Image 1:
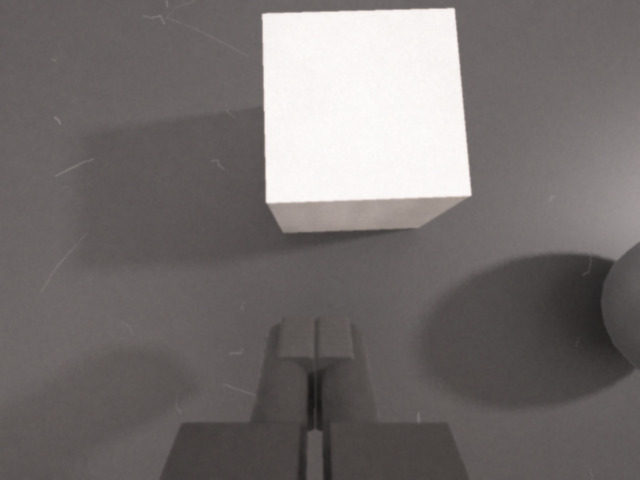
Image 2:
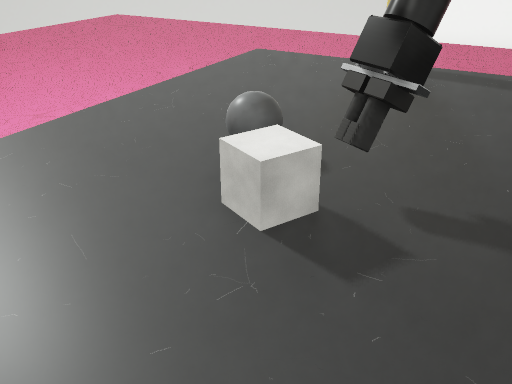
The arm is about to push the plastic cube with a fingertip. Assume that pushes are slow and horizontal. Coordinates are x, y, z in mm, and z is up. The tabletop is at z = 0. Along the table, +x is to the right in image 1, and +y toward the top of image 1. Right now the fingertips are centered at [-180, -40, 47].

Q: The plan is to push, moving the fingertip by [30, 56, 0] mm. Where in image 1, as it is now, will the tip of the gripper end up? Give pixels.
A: [403, 181]

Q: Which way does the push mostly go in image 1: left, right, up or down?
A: up

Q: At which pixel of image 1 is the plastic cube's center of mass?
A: [354, 139]

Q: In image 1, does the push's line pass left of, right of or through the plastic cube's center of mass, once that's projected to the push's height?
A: Right of it

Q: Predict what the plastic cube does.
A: It slides, and turns counterclockwise by about 15° (seen from above).

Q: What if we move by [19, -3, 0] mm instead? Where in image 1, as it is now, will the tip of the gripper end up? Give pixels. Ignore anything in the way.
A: [376, 360]

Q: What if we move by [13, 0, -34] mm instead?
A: [347, 339]

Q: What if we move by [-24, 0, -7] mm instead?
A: [245, 348]
